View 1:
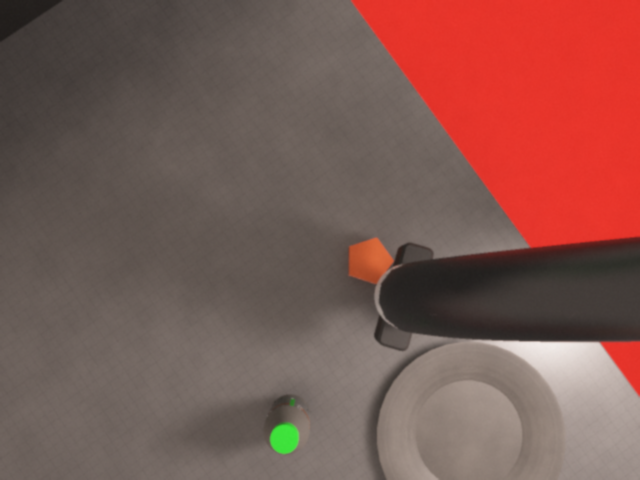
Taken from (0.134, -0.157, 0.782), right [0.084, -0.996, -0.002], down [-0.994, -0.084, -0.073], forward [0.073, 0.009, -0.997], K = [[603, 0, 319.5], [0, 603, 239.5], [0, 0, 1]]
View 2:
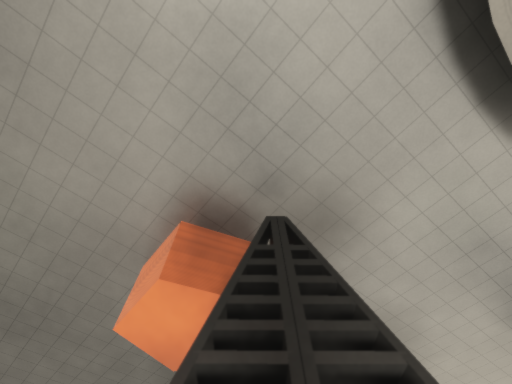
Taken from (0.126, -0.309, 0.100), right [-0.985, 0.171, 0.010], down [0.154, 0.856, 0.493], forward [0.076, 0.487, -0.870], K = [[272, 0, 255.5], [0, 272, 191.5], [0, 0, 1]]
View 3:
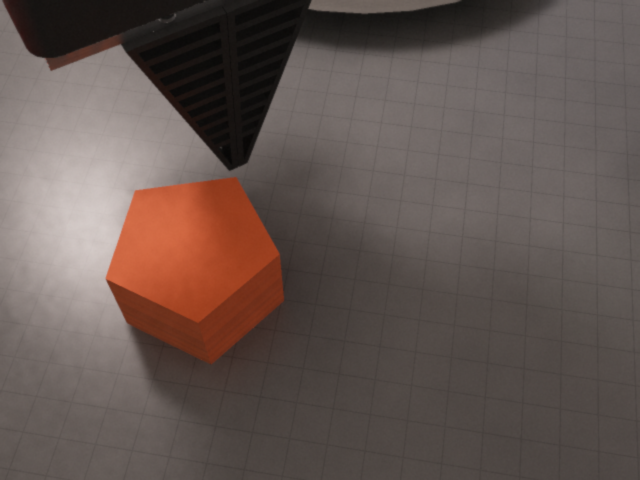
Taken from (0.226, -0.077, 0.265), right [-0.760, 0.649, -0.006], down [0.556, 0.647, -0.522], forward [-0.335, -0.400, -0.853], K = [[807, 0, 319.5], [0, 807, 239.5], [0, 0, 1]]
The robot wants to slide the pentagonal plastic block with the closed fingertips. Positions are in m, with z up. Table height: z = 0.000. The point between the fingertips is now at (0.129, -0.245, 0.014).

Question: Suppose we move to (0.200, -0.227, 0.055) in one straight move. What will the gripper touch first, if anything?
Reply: The pentagonal plastic block

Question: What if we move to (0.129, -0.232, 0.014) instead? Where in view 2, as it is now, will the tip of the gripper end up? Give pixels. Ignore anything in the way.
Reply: (280, 249)

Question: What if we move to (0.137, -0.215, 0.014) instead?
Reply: (267, 281)
